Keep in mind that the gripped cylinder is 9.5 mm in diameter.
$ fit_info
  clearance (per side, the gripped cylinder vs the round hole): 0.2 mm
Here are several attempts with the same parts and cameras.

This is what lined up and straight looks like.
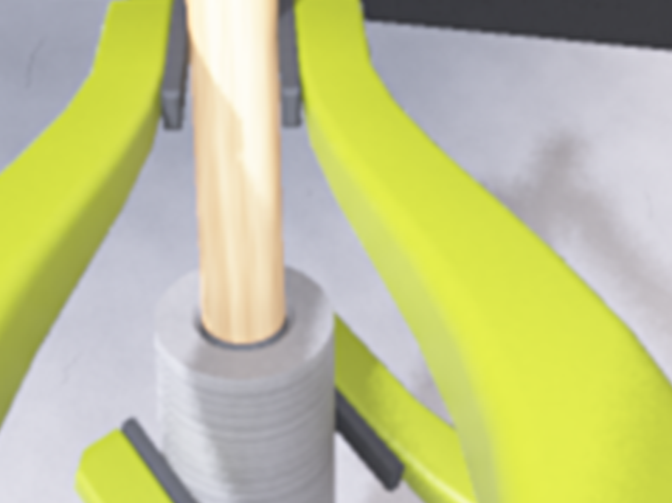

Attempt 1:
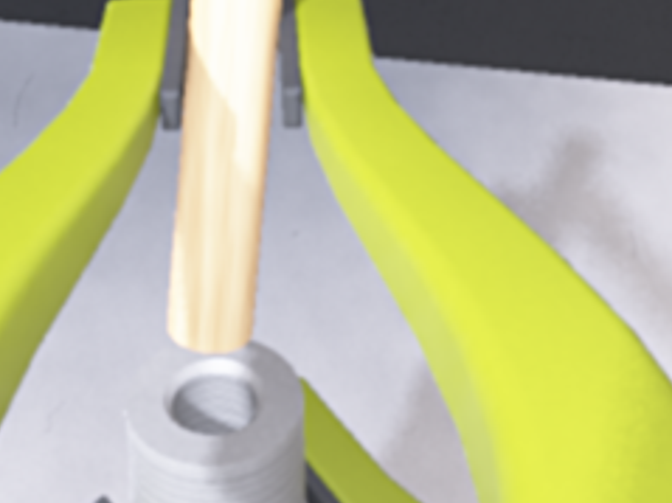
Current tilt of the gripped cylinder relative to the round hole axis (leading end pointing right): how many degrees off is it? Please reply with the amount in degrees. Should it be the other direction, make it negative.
-6

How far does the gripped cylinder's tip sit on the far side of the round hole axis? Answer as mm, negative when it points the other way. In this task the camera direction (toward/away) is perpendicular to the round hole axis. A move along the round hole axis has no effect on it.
-2.0

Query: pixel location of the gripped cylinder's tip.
(210, 326)

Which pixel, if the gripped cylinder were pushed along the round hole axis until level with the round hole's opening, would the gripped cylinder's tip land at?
(214, 409)

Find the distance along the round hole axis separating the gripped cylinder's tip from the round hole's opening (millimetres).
10.9 mm

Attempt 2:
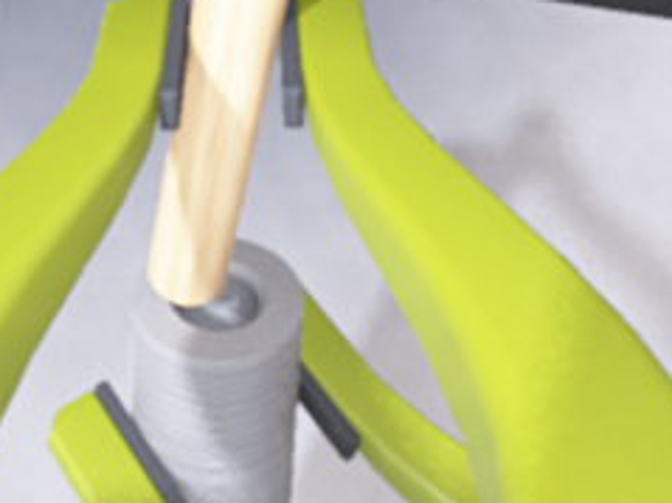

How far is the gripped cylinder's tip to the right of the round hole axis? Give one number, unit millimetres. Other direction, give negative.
-3.7

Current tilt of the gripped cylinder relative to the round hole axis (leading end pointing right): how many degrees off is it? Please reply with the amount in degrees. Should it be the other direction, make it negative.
-7

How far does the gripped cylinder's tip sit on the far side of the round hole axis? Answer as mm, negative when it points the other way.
2.5

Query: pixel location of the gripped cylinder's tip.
(187, 271)

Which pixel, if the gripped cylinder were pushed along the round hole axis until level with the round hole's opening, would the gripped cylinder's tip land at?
(187, 278)

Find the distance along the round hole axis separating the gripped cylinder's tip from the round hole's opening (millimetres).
1.1 mm

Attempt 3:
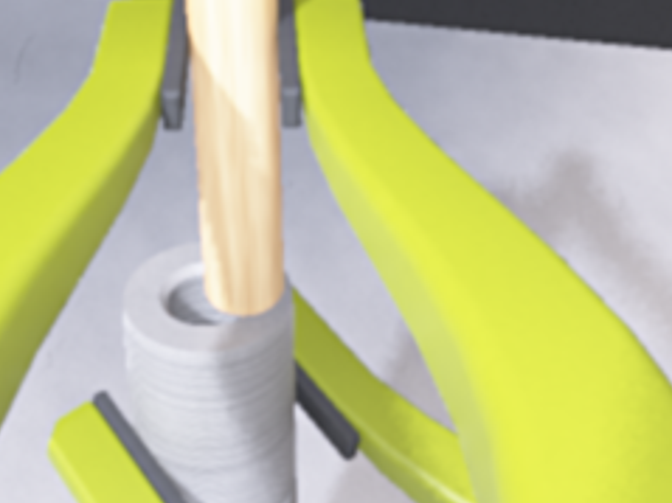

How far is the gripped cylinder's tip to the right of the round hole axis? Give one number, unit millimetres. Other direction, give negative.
4.5

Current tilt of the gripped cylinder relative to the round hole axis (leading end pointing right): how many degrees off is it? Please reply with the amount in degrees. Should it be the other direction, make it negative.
1

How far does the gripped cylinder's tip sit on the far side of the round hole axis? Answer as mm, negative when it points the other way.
-1.2

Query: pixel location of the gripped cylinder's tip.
(244, 283)

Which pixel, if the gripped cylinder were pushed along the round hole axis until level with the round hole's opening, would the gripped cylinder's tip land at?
(245, 297)

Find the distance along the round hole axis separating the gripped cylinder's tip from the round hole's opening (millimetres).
2.1 mm

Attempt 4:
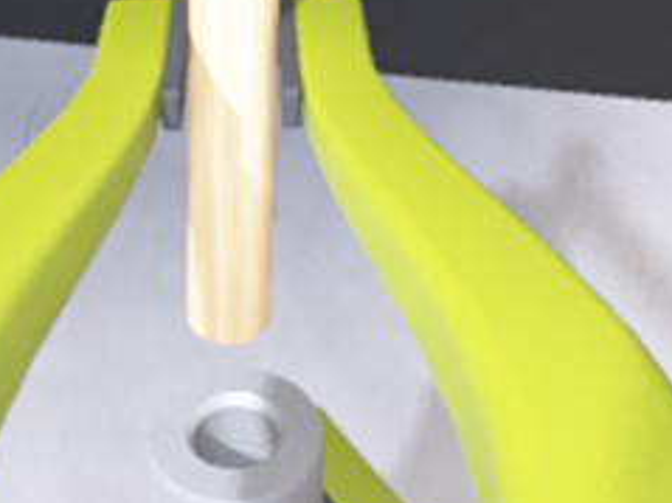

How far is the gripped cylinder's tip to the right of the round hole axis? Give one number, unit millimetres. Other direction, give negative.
-0.1

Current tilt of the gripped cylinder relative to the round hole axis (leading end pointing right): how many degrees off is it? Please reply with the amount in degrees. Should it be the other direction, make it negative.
-3

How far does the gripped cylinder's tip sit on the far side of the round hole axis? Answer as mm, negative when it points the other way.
0.0

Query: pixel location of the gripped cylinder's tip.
(229, 314)

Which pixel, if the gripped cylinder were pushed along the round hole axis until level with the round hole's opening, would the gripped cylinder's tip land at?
(234, 429)

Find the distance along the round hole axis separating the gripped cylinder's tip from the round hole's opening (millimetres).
15.8 mm

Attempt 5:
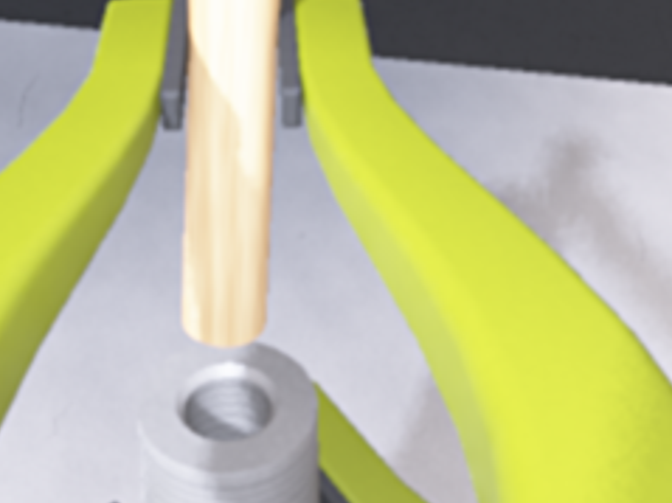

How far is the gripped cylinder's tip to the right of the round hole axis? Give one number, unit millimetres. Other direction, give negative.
0.1

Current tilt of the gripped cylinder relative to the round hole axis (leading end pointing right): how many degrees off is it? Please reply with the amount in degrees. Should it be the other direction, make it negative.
-4

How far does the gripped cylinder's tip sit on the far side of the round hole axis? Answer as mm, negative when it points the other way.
1.9

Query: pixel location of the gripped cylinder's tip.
(224, 319)

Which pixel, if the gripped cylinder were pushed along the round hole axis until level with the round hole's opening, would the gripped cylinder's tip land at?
(227, 388)

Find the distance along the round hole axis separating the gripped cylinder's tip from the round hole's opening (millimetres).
9.4 mm

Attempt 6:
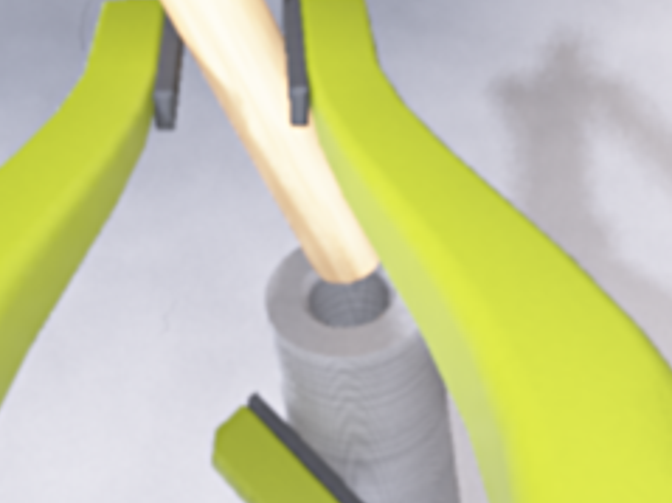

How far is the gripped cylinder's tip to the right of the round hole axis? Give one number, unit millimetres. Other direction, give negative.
0.7

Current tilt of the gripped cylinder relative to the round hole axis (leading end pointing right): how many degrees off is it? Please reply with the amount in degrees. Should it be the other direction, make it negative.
13

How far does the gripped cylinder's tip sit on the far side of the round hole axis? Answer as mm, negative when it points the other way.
2.1

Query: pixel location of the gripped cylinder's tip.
(347, 247)

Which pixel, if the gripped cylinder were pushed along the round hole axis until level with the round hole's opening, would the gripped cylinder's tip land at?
(351, 276)

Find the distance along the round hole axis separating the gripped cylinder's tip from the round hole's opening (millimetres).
4.5 mm

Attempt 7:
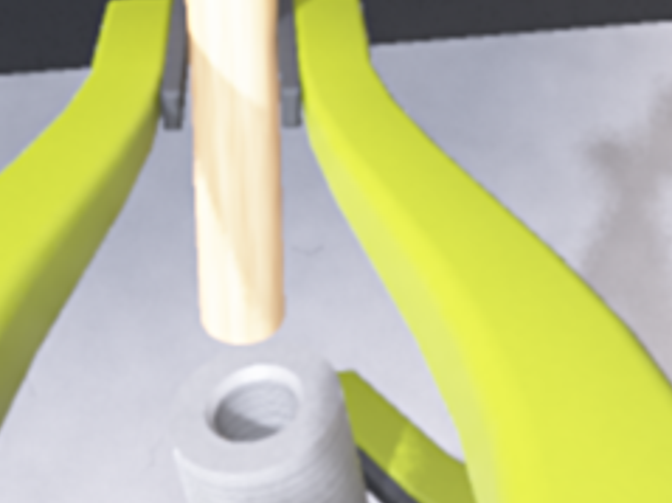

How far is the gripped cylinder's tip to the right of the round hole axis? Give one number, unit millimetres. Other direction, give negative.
1.5

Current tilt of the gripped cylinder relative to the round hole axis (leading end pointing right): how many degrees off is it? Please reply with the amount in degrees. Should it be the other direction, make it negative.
-11

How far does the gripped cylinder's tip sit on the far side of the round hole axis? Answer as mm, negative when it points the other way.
0.5

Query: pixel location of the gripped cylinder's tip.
(243, 314)

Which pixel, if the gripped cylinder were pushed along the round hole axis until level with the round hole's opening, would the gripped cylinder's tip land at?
(265, 396)

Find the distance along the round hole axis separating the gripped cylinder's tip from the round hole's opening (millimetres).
11.3 mm
